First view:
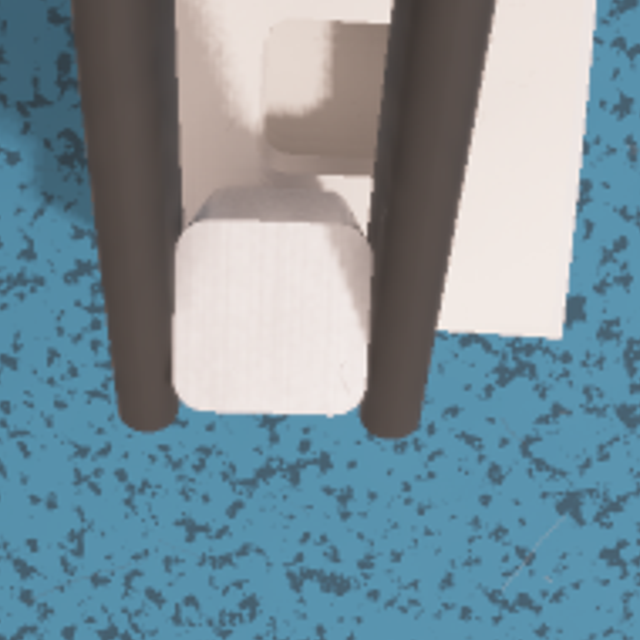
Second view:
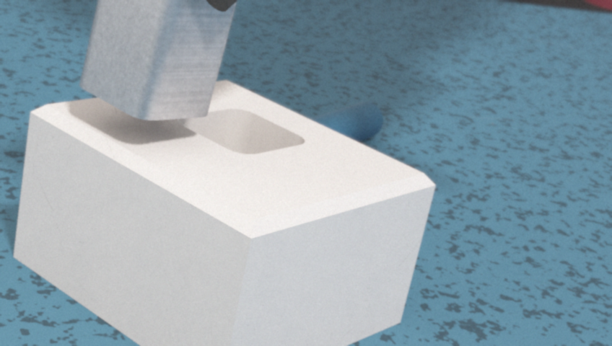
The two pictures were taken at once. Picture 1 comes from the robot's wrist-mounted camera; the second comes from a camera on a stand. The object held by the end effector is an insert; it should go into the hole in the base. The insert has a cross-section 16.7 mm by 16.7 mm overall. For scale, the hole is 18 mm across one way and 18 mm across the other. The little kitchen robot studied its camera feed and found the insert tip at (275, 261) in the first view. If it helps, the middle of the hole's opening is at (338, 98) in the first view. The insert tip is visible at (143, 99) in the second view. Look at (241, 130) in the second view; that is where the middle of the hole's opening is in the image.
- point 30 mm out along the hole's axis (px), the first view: (341, 128)
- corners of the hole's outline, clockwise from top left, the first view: (263, 16), (422, 26), (411, 180), (255, 171)
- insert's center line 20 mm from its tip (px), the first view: (273, 287)
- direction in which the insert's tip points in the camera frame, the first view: [-0.05, -0.31, 0.95]
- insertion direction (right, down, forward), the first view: [-0.02, -0.38, 0.92]
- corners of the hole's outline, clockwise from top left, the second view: (168, 118), (240, 106), (313, 142), (242, 156)
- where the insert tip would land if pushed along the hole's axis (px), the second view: (139, 131)
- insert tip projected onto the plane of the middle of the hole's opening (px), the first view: (276, 251)

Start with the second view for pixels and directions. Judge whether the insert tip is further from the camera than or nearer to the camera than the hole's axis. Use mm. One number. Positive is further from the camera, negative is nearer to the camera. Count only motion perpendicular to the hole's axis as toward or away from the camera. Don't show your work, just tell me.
-9.2

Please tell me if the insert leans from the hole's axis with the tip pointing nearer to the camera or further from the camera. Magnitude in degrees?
3° nearer

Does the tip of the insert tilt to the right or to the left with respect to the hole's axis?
left

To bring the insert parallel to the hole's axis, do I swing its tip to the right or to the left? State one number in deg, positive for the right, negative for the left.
+4

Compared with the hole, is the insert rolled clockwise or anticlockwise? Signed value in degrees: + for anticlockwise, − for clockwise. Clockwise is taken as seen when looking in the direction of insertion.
+1

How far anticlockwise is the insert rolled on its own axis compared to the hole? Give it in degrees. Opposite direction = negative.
+1
